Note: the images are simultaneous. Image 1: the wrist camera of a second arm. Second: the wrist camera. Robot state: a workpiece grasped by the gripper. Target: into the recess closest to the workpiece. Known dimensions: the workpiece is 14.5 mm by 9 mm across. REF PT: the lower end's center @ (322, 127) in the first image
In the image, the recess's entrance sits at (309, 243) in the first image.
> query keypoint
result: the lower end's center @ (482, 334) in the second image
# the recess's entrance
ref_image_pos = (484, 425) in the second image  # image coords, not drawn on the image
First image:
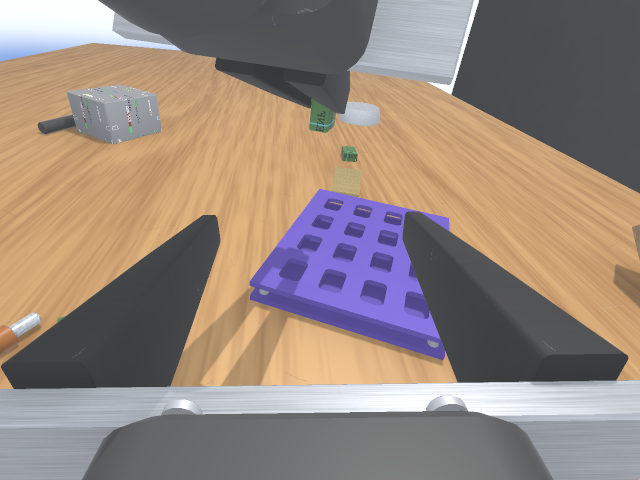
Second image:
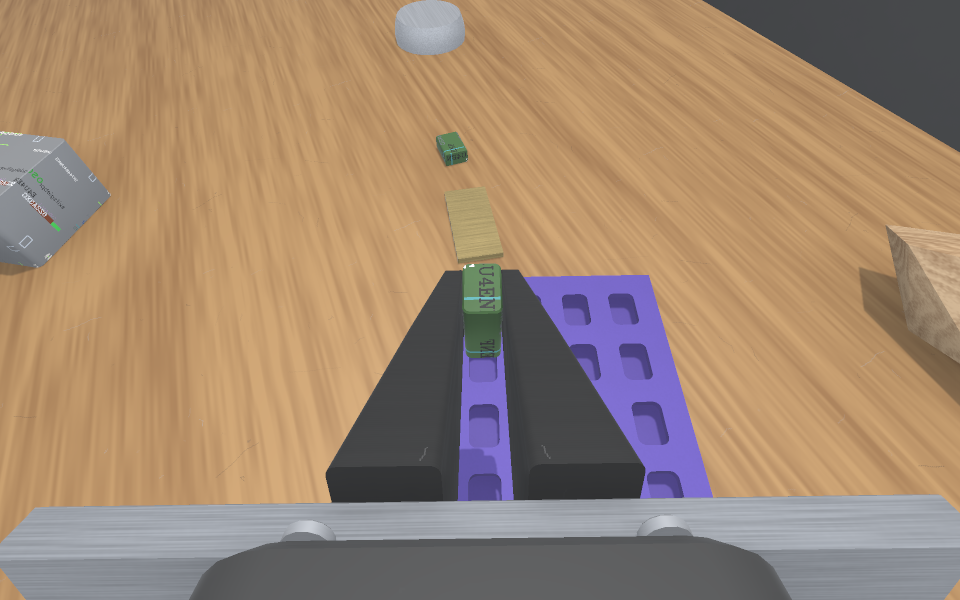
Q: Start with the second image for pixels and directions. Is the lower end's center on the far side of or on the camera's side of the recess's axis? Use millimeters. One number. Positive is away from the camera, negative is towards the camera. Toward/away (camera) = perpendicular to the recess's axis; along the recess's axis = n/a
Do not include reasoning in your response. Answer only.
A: -1

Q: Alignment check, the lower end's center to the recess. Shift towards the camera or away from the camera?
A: Away
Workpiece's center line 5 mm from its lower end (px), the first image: (323, 117)
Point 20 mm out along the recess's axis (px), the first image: (313, 213)
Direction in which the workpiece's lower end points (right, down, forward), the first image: [-0.09, 0.83, 0.55]
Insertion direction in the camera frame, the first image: [-0.09, 0.83, 0.55]
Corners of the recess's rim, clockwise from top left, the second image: (468, 404), (498, 404), (500, 447), (468, 447)
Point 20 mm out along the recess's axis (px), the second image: (483, 403)
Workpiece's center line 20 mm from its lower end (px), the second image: (482, 288)
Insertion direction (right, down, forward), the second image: [0.01, 0.59, 0.81]
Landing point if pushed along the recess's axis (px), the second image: (484, 427)
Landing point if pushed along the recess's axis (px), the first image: (309, 244)

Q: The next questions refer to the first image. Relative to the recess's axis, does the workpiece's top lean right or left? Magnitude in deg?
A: Right, 0.1 deg
